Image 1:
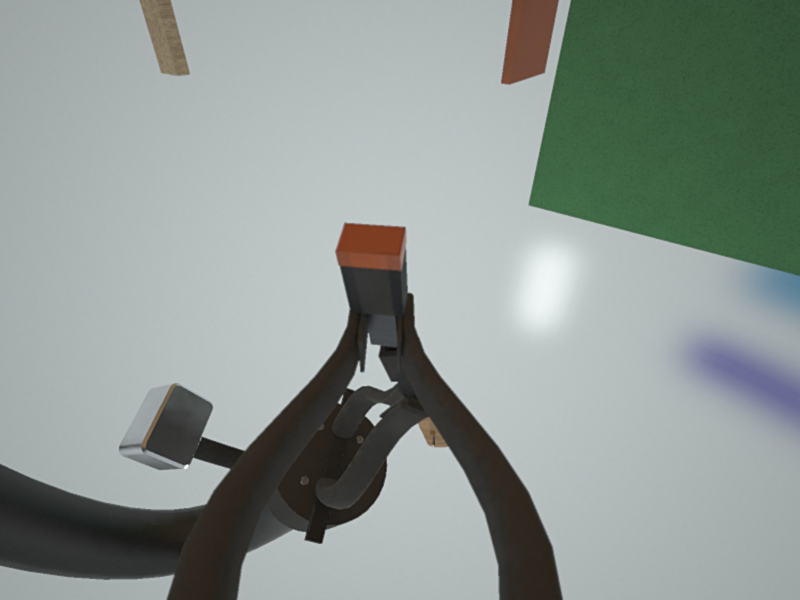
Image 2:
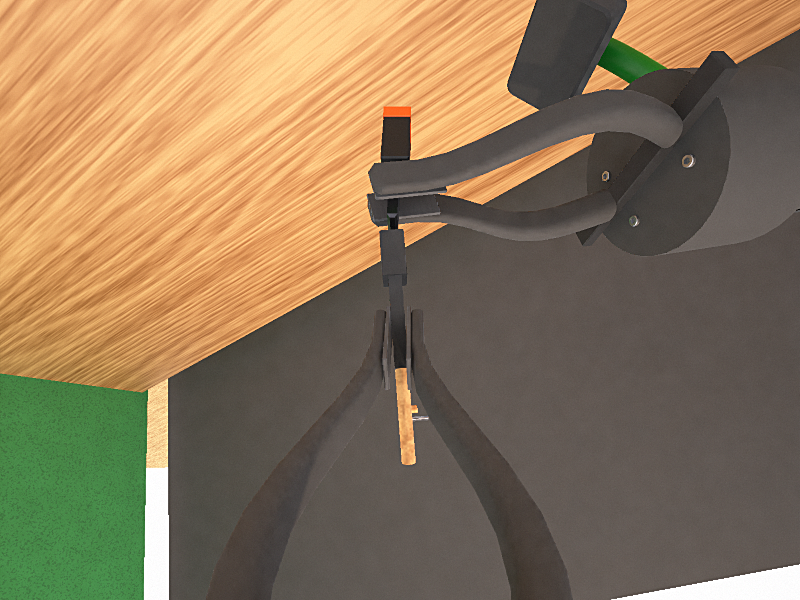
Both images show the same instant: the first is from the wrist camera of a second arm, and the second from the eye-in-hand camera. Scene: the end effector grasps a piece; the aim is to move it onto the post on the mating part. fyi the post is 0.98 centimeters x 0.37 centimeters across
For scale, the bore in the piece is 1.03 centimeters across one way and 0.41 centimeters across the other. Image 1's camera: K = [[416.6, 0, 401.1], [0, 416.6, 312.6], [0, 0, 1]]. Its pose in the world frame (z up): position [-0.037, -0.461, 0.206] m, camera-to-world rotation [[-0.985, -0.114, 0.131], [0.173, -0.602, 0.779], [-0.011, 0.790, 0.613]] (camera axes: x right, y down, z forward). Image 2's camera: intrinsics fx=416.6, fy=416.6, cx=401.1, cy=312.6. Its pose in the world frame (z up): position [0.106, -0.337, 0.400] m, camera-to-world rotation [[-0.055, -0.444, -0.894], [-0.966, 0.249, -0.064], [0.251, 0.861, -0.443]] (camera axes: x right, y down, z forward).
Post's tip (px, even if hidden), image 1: [385, 342]
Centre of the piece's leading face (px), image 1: [398, 346]
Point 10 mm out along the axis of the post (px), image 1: [387, 356]
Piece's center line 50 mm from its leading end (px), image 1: [427, 415]
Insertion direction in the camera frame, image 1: [-0.04, -0.59, -0.81]
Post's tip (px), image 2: [392, 224]
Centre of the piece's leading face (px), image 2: [391, 237]
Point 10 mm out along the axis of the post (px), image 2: [391, 247]
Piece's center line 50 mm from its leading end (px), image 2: [402, 375]
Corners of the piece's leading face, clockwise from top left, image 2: [378, 230], [403, 228], [403, 244], [380, 246]
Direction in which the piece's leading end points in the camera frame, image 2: [-0.08, -0.97, 0.22]
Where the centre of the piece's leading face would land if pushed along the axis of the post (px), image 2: [391, 232]
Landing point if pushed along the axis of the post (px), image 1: [398, 343]

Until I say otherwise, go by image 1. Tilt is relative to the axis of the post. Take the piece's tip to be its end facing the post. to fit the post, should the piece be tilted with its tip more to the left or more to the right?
right

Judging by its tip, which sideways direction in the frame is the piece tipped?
Left

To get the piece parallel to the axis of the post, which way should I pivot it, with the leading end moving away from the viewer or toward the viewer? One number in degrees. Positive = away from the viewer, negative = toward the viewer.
-9

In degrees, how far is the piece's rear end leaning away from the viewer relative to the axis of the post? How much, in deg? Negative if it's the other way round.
-9

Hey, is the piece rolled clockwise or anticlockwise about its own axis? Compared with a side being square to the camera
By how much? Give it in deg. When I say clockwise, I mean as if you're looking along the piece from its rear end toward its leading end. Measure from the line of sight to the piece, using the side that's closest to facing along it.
Anticlockwise, 26°

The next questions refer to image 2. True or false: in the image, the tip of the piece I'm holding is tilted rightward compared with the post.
False
